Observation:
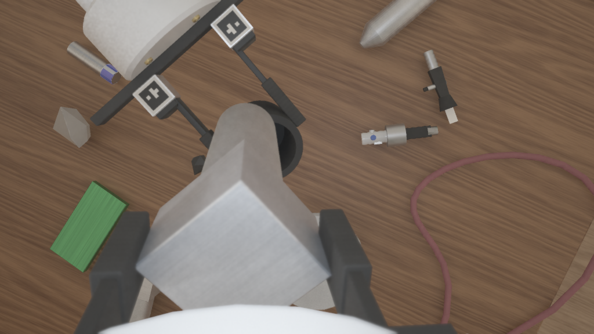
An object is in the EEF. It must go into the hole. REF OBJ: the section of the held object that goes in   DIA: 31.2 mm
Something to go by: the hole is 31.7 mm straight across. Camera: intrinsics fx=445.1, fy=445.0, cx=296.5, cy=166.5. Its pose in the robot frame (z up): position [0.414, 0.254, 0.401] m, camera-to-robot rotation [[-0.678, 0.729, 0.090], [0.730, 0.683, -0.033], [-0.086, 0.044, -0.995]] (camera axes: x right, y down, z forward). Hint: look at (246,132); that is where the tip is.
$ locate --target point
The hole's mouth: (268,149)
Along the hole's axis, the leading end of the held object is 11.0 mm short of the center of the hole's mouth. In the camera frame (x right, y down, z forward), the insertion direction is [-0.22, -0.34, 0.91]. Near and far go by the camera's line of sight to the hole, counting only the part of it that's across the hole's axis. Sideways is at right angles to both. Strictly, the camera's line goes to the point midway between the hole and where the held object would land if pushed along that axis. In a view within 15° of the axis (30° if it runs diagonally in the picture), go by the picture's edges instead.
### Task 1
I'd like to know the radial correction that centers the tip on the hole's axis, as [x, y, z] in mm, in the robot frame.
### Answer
[0.5, 17.7, -8.3]
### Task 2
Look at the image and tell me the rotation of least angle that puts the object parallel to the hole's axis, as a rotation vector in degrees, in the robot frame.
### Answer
[-6, -5, 2]
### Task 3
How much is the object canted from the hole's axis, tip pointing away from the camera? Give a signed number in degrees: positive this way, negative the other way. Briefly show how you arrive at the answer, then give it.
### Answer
Tip at (246,132)
50 mm back along its center line: (243,164)
If it were straight, that would be at (259,164)
The difference has a component of 5.6 px closer to the camera
At about 2.2 px/mm, that's 5.6 / 2.2 = 2.5 mm
Its rear end leans asin(2.5 / 50) = 3° that way, so its tip points farther from the camera
Answer: 3
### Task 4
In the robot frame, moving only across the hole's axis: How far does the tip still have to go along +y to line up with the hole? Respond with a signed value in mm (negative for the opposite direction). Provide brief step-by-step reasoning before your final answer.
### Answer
Move right ≈ 7.3 mm, along [-0.92, 0.37, -0.15]
Move farther from the camera ≈ 18.2 mm, along [0.40, 0.83, -0.40]
y: 7.3 × 0.37 + 18.2 × 0.83 = 17.8 mm
Answer: 17.8
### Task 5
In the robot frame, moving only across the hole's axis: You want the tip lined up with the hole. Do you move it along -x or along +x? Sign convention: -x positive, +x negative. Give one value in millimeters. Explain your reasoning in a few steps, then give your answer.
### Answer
Move right ≈ 7.3 mm, along [-0.92, 0.37, -0.15]
Move farther from the camera ≈ 18.2 mm, along [0.40, 0.83, -0.40]
x: 7.3 × -0.92 + 18.2 × 0.4 = 0.6 mm
Answer: -0.6
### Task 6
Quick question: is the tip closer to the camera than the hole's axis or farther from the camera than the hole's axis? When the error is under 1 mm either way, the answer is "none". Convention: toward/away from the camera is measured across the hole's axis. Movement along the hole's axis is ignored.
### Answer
closer
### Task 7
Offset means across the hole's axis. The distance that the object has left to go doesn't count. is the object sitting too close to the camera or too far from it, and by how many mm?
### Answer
too close to the camera, 18.2 mm
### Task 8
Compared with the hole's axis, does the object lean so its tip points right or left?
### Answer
right
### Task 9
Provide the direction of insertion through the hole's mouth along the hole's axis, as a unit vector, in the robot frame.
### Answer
[-0.02, -0.42, -0.91]
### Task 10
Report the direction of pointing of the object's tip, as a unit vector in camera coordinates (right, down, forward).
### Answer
[-0.08, -0.35, 0.93]
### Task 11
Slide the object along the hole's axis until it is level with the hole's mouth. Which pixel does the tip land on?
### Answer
(243,126)
